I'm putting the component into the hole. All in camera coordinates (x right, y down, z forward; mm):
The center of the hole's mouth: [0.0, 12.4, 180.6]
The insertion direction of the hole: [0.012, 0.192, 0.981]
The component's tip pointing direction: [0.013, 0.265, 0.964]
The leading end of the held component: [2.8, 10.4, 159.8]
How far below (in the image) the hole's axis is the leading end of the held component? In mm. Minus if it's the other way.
2
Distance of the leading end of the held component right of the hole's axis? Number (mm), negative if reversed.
3
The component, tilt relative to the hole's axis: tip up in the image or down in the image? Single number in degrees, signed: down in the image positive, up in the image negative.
4
